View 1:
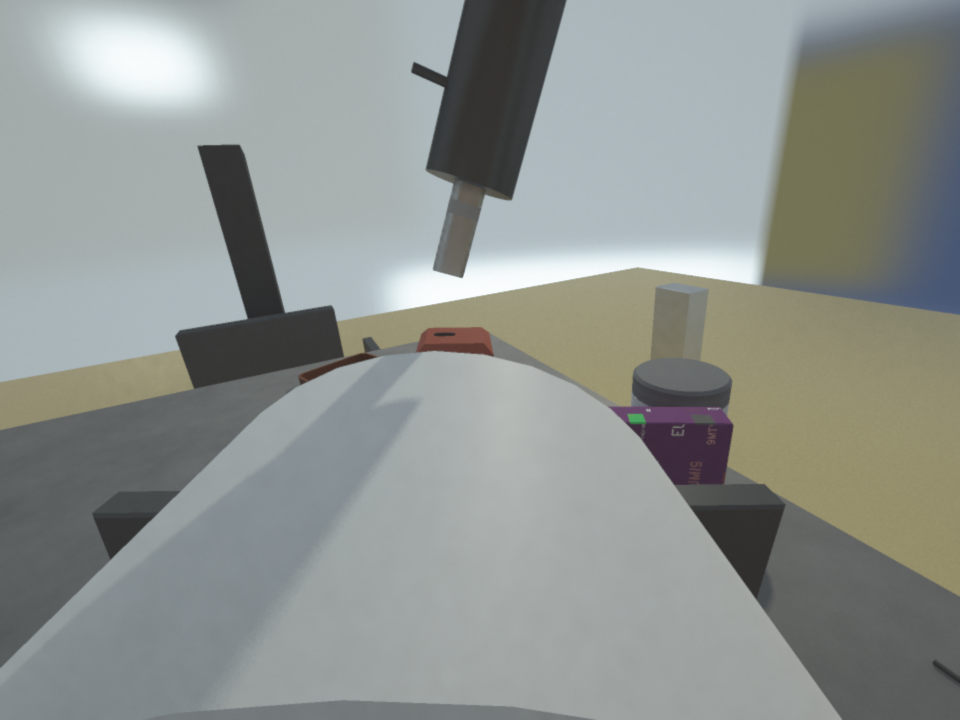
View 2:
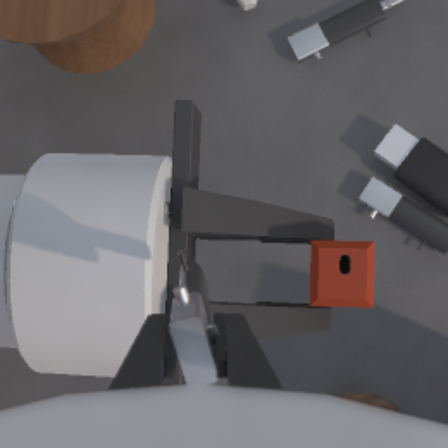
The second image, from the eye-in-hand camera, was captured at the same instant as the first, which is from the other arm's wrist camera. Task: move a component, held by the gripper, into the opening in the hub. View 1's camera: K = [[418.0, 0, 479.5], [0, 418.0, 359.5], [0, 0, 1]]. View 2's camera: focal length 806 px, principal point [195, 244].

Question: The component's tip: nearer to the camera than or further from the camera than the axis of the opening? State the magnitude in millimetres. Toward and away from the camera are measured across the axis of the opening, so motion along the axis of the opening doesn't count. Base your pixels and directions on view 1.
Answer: 40 mm nearer
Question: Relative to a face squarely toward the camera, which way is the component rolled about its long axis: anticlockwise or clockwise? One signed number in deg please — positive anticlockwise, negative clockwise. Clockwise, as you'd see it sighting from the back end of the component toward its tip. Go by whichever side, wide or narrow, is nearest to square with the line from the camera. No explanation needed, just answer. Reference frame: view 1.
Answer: 16
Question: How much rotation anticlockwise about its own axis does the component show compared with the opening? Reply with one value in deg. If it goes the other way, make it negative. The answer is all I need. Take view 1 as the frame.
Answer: 16
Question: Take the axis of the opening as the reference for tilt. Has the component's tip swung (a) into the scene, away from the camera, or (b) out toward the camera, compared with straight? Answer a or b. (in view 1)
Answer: b
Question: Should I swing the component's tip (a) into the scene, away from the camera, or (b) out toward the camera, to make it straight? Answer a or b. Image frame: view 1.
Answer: a
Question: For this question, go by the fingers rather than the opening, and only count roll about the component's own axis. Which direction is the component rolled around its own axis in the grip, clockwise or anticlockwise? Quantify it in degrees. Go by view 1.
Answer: 16 degrees anticlockwise
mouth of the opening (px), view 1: [444, 334]
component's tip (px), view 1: [447, 274]
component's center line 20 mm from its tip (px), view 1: [482, 136]
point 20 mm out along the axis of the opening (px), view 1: [441, 255]
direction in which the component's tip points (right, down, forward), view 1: [-0.26, 0.94, 0.19]
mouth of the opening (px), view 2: [345, 264]
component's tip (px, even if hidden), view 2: [194, 270]
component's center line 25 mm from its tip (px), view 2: [194, 297]
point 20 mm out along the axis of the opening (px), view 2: [347, 262]
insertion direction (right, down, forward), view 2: [0.15, 0.05, 0.99]
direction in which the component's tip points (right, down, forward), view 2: [0.00, -0.23, 0.97]
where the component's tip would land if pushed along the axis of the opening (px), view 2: [205, 271]
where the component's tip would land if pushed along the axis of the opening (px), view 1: [451, 405]
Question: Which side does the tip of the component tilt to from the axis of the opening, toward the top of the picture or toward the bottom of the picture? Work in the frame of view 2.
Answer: up
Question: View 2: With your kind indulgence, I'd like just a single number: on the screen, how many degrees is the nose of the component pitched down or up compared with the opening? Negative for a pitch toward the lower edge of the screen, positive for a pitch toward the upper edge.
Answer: +16°
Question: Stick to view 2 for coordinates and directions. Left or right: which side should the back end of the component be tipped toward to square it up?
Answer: Left
